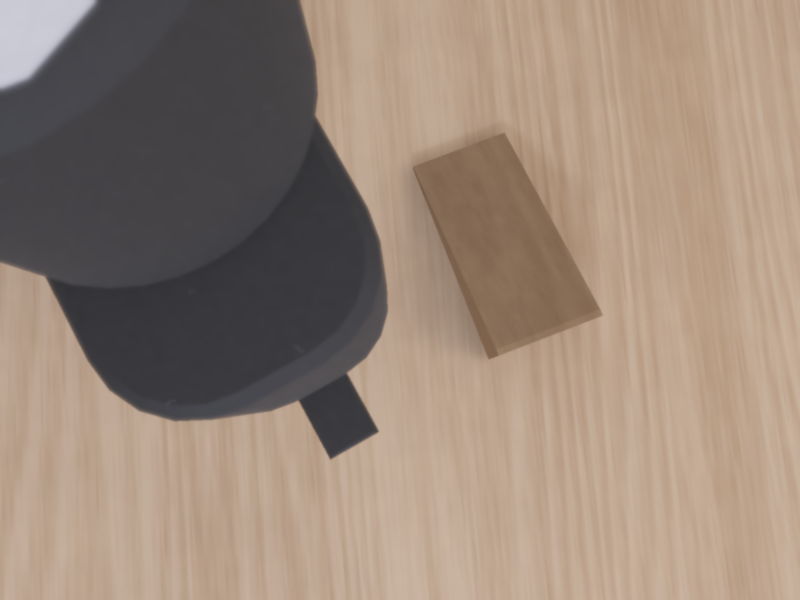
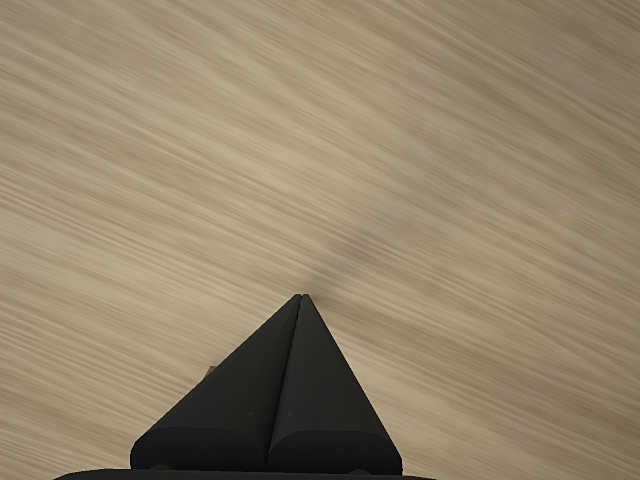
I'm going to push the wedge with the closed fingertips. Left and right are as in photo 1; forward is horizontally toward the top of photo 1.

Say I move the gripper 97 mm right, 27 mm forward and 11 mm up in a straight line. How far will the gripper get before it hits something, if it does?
About 43 mm
